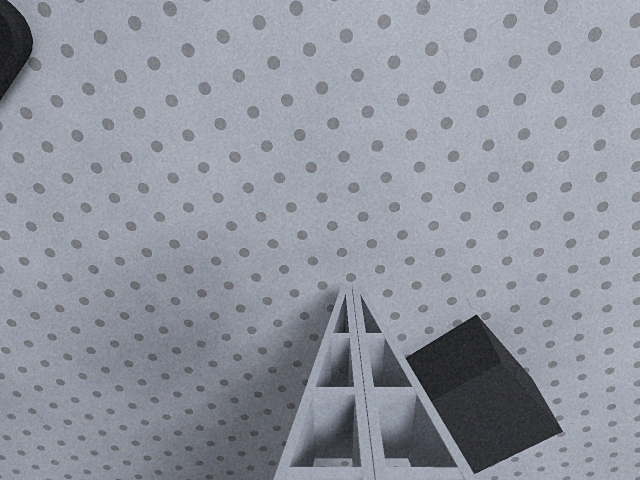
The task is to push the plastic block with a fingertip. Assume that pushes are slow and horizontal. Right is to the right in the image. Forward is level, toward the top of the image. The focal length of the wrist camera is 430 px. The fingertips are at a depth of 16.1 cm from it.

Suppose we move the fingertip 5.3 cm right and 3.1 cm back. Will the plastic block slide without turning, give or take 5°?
No.

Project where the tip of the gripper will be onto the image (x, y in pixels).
[479, 370]

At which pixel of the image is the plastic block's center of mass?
[472, 396]
